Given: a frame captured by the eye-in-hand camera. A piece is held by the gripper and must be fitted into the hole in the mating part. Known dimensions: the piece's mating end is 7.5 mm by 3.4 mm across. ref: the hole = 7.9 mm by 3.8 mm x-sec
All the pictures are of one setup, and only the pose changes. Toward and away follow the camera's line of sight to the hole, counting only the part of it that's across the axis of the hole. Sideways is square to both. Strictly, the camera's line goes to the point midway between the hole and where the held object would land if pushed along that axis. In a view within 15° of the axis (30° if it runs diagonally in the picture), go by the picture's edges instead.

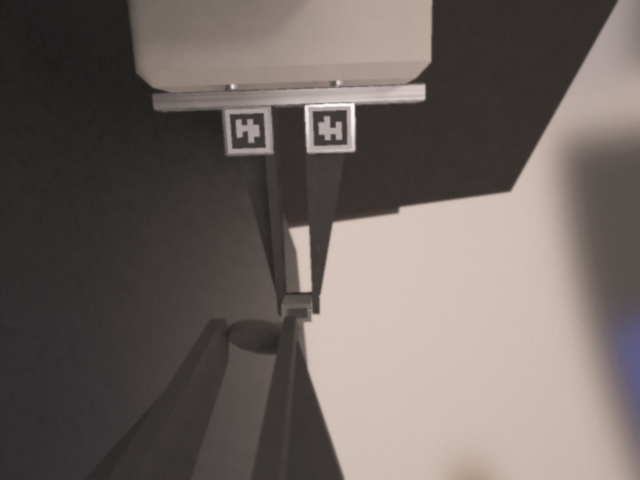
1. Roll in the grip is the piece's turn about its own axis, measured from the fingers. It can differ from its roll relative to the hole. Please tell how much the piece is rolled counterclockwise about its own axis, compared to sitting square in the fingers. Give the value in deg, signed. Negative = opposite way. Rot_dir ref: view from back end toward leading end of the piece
-18
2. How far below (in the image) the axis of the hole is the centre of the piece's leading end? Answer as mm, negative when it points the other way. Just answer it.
+1.5
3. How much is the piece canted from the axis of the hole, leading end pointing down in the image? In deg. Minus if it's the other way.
+12
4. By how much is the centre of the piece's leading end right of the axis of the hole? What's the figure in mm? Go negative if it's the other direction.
-0.8
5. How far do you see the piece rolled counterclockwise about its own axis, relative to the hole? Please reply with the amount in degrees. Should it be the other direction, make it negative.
-17
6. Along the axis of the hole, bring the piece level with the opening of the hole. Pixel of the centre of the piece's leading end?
[294, 317]
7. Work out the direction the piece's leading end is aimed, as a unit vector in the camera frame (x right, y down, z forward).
[0.17, 0.13, 0.98]

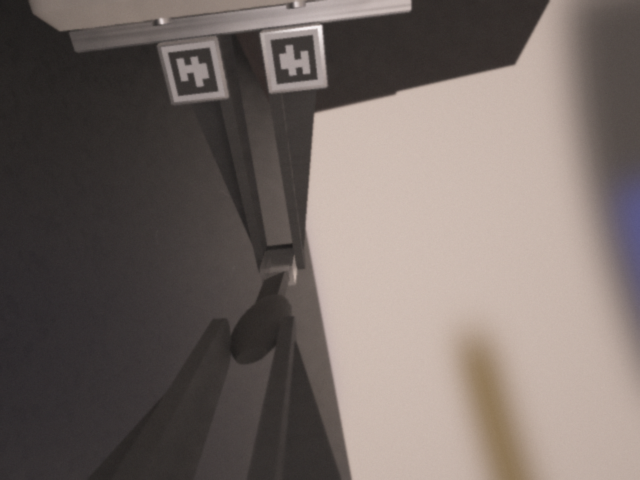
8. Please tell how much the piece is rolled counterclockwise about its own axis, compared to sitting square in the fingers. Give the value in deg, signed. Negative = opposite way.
+22
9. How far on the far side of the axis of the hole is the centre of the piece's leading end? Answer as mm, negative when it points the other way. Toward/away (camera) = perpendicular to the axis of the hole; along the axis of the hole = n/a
0.0
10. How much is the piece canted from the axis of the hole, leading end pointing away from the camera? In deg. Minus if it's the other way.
-1
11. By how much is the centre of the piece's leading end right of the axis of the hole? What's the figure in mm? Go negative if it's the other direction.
0.0
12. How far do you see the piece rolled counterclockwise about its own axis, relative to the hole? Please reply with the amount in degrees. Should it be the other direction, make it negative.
+18
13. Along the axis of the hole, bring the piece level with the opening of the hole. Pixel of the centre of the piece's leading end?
[277, 277]
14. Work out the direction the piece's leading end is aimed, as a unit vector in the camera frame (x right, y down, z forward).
[0.04, -0.31, 0.95]

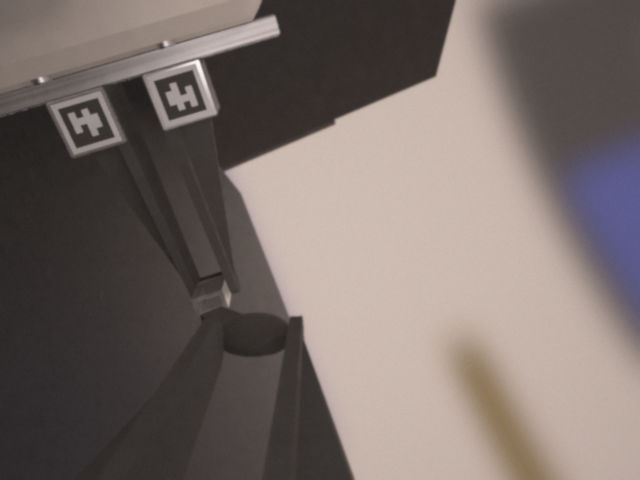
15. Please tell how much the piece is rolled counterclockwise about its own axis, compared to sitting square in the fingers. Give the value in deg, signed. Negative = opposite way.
+16
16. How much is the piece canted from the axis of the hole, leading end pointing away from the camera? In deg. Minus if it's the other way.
+19
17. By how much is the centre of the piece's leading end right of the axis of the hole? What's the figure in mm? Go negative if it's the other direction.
+1.4
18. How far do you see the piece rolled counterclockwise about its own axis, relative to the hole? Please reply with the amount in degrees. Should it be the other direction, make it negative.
-2
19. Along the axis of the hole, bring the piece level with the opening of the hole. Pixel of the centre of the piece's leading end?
[213, 304]
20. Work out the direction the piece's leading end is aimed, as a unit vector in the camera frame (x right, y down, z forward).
[-0.53, -0.01, 0.85]

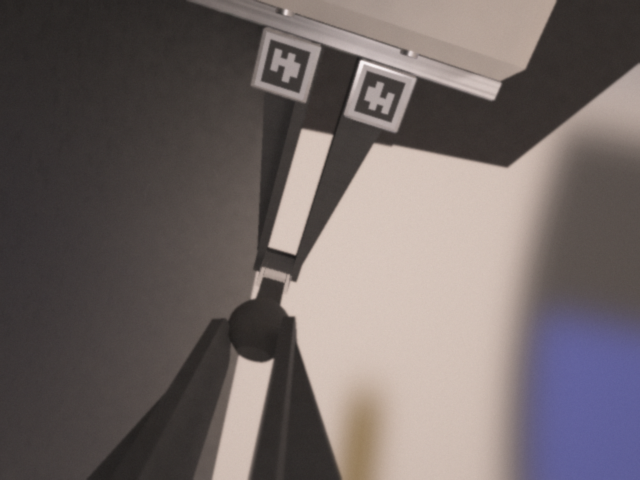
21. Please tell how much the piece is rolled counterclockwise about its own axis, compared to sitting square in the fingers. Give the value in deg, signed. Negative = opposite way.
-19
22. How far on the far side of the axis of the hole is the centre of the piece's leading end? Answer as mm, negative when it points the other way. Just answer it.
-0.1
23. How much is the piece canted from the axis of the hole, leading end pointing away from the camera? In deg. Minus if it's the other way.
0
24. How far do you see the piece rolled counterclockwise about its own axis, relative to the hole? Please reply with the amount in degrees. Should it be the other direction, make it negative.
0
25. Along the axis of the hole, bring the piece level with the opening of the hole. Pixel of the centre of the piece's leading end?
[273, 280]
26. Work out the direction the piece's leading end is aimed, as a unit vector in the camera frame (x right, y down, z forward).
[0.00, -0.27, 0.96]

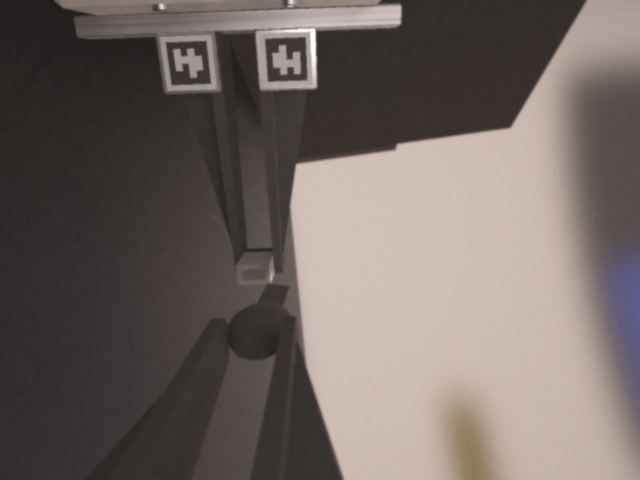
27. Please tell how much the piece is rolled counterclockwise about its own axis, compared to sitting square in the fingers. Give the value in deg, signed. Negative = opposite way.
-9
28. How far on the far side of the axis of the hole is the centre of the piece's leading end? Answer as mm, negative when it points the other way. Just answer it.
+1.3
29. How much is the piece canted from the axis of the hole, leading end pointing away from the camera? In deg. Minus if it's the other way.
-2
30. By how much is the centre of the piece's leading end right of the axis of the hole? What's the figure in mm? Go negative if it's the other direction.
+9.4
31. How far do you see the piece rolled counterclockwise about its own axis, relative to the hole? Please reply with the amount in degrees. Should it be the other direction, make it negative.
-9
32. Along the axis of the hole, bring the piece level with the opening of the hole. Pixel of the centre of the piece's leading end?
[278, 288]
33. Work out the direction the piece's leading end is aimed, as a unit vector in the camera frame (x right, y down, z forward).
[0.05, -0.22, 0.97]

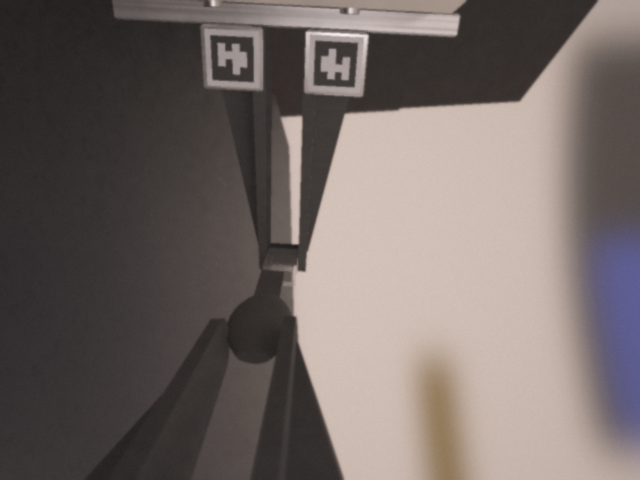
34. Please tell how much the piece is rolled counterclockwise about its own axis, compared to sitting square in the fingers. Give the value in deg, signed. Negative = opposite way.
-7
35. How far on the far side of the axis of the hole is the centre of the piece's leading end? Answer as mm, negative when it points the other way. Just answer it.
-0.2
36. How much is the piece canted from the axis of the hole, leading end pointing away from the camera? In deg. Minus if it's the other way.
-3
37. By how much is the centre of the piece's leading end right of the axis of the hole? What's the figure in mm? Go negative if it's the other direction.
-2.3
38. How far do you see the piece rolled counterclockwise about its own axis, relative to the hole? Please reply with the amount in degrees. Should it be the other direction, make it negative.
-3
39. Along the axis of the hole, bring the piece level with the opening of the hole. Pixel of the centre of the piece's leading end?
[273, 273]
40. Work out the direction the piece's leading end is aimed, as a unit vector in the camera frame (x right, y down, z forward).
[0.01, -0.34, 0.94]
